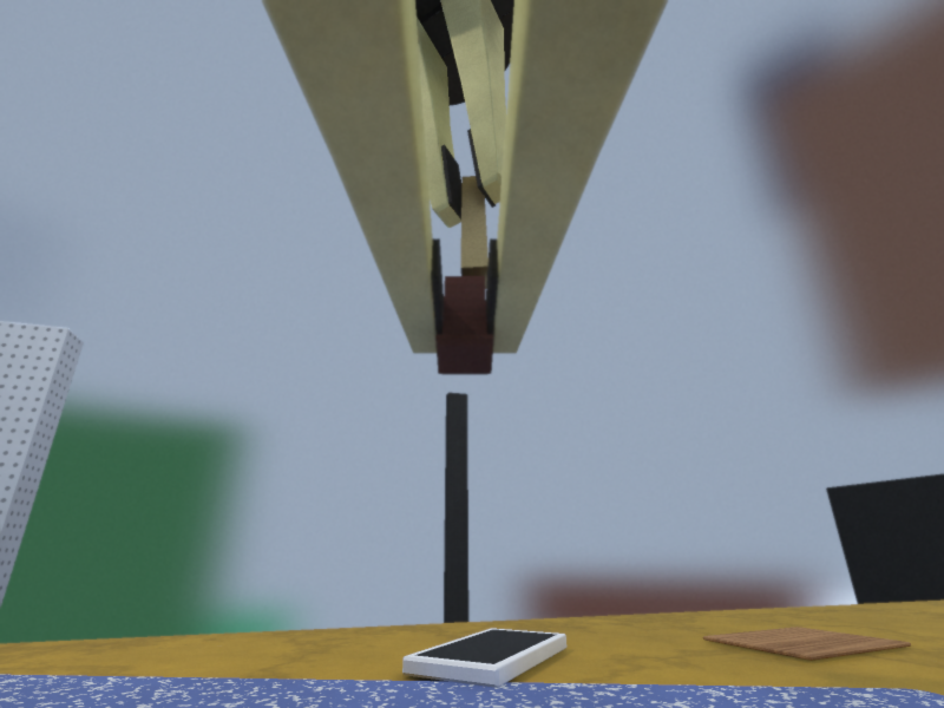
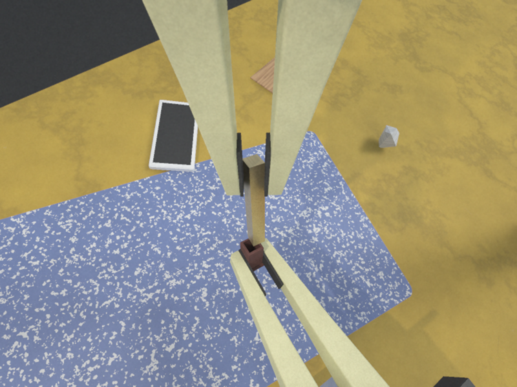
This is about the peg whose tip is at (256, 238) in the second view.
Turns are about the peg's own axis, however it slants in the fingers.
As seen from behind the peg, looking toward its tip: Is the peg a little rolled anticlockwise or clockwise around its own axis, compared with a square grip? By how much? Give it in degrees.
26° anticlockwise
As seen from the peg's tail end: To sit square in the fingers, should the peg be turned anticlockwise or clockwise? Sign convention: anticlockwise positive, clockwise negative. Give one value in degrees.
-26
